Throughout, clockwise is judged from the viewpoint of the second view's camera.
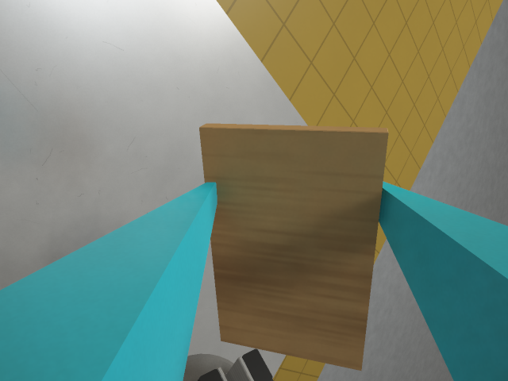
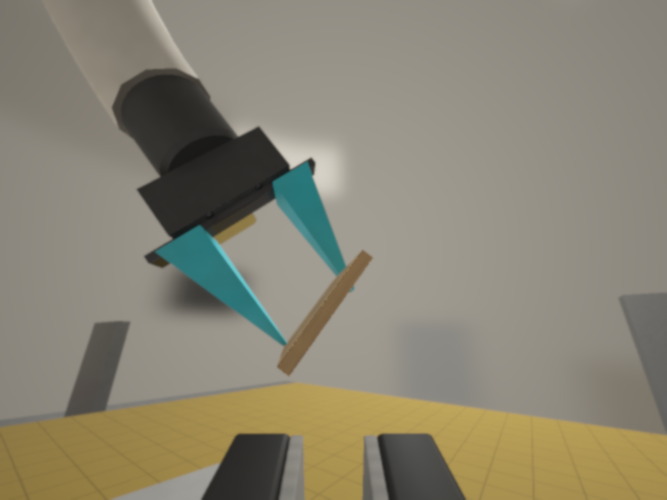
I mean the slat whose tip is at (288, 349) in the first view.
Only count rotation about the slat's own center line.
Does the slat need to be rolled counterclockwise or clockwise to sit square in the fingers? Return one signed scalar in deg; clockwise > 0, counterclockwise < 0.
15
